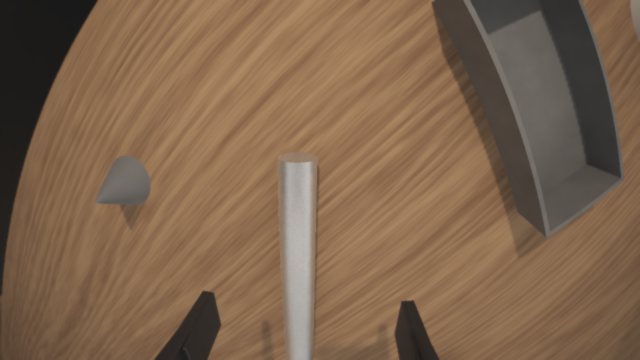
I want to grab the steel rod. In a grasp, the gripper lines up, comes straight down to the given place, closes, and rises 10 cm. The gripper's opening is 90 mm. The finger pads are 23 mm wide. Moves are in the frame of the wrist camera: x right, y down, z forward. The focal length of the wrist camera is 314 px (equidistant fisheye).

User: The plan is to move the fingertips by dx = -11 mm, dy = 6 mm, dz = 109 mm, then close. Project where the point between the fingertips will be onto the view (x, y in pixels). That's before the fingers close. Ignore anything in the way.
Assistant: [298, 268]

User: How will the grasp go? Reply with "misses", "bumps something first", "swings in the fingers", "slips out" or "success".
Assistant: success
